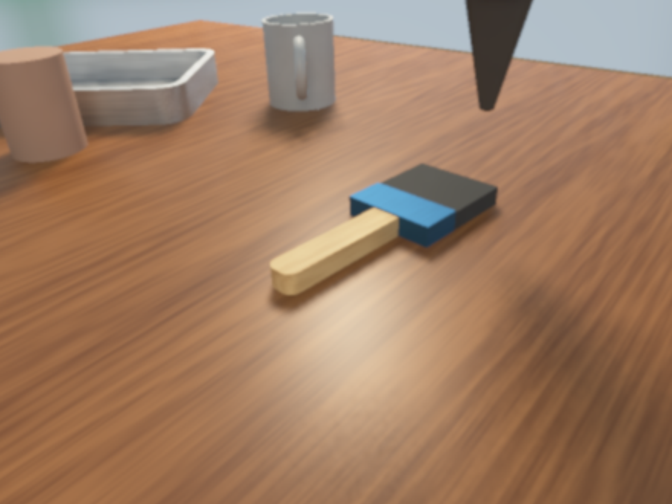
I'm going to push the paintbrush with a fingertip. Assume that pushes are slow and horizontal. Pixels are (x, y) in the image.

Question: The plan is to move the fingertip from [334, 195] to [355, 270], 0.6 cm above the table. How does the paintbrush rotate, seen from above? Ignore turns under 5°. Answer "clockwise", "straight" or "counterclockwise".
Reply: counterclockwise
